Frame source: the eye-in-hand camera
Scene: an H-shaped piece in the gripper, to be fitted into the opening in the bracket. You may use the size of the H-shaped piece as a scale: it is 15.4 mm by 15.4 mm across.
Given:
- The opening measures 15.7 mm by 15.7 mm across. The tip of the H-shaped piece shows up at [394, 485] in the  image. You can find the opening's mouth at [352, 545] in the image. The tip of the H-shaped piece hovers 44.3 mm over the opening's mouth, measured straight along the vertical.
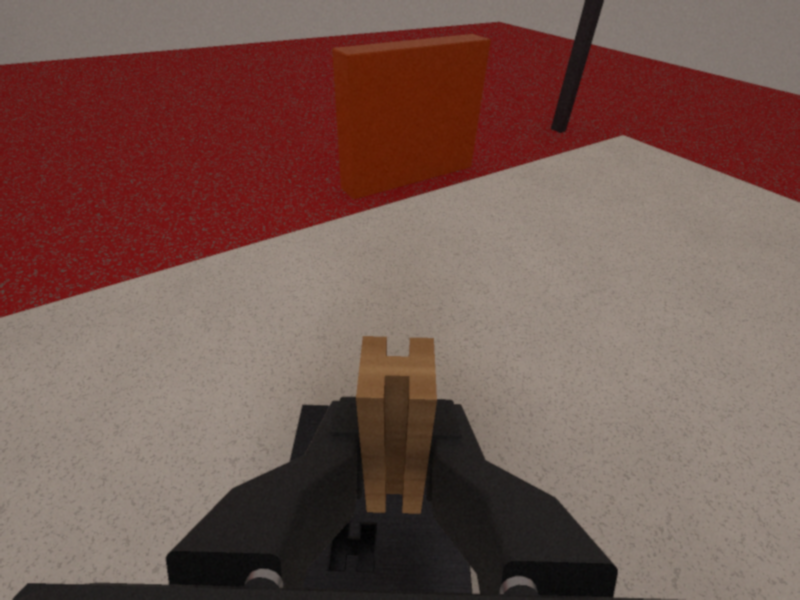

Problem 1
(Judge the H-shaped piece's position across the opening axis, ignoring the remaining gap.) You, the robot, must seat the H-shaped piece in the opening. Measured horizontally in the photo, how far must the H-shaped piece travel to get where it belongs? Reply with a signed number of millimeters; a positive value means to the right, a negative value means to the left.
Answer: -14.2 mm
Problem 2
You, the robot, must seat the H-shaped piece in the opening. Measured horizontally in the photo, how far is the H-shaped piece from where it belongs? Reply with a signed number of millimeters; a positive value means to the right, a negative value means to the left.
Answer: +14.2 mm
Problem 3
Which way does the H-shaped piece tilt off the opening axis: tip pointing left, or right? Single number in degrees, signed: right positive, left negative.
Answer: 1
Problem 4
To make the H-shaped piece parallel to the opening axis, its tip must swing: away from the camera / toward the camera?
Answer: toward
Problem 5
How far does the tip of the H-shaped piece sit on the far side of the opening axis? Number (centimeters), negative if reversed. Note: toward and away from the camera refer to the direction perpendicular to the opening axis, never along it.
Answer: 0.09
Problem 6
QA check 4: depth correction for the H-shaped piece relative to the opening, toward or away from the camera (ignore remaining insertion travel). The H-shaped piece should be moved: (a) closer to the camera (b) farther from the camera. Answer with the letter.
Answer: a
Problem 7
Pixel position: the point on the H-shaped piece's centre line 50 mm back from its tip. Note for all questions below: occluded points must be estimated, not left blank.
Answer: [396, 390]
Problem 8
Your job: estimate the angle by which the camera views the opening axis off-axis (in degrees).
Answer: 18°
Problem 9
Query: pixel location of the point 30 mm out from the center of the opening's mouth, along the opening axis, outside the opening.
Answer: [349, 511]
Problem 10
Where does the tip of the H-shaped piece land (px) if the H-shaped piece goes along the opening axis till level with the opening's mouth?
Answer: [391, 539]
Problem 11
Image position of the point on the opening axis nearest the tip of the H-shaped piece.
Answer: [346, 491]
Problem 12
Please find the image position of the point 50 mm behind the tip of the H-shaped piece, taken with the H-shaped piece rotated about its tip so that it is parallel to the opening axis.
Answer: [400, 383]
